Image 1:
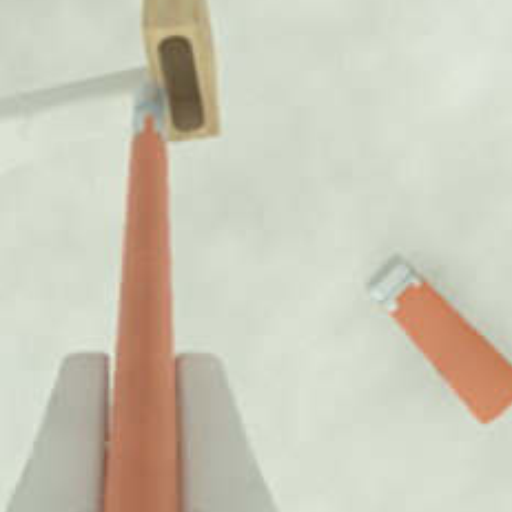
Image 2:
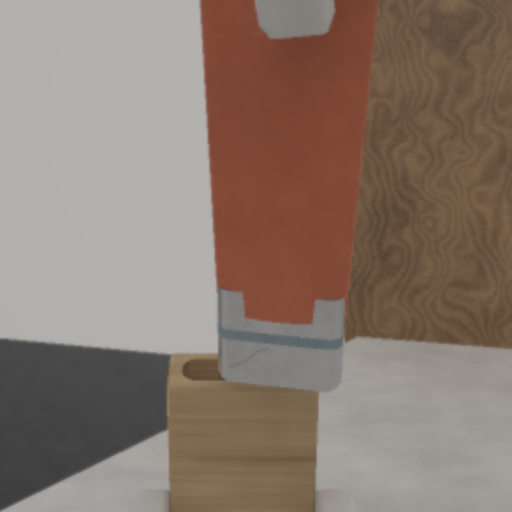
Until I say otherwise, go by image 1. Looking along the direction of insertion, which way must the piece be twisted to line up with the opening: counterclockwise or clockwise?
counterclockwise
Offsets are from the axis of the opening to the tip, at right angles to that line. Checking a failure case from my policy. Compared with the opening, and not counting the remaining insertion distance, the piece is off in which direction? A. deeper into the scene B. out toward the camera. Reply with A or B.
A
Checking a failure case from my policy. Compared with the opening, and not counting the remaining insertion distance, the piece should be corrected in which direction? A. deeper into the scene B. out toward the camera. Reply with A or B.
B
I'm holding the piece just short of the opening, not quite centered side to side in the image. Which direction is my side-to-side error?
Leftward.
